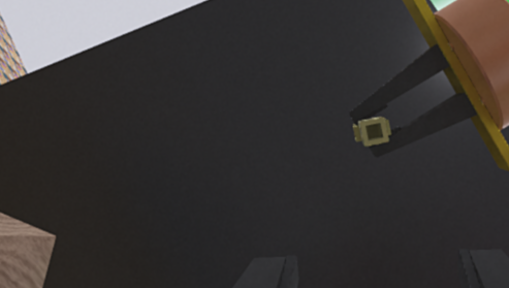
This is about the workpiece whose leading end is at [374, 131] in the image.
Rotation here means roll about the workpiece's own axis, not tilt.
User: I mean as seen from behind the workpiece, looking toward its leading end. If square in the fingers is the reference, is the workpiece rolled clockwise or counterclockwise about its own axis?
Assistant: Counterclockwise
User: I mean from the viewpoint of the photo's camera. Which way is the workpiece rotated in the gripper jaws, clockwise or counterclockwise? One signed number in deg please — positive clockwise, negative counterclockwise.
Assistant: 19
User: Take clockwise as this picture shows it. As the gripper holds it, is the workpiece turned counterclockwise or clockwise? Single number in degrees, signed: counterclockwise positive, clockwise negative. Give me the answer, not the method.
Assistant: -19
